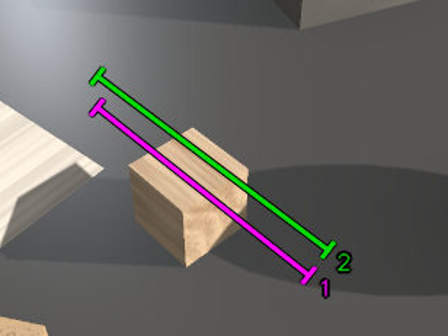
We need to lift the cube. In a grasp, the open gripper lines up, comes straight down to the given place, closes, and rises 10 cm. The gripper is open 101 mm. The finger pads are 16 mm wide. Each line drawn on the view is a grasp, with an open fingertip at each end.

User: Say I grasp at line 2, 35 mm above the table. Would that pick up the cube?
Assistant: No.
